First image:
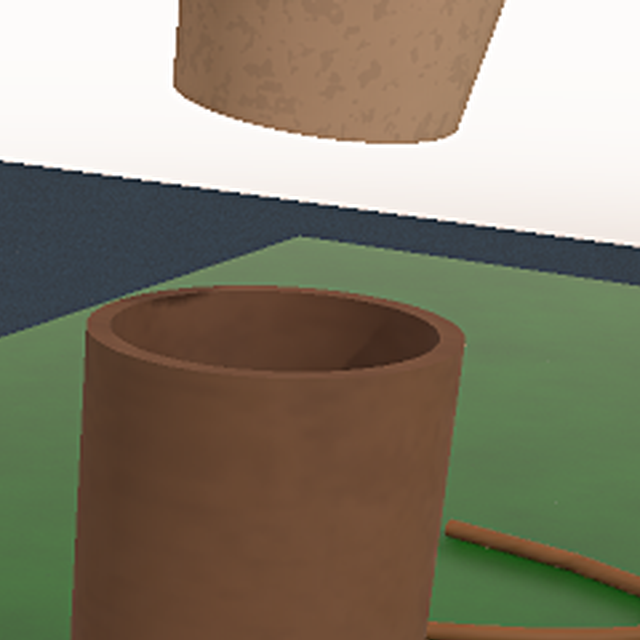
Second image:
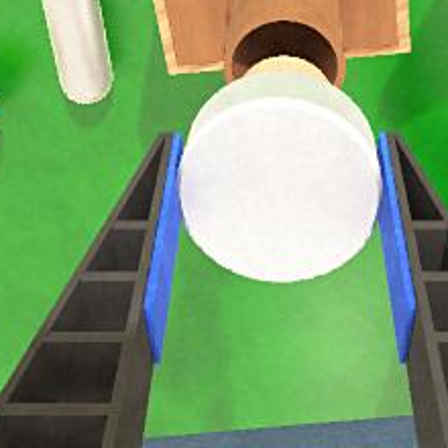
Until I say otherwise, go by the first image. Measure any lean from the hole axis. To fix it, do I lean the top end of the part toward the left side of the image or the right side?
Left side
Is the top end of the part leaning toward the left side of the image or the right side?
Right side
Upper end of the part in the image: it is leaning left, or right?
right
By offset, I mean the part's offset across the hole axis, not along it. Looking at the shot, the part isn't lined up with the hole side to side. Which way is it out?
Right
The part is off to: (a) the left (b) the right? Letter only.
b
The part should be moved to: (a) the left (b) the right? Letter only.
a
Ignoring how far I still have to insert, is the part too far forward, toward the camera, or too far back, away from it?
It's too far forward.
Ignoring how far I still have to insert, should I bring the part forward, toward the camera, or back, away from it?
I should bring it back.
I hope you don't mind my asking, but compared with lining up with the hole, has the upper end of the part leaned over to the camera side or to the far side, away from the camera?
Camera side
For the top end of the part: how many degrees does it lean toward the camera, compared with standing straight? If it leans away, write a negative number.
+4°
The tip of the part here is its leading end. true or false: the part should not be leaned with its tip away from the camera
true
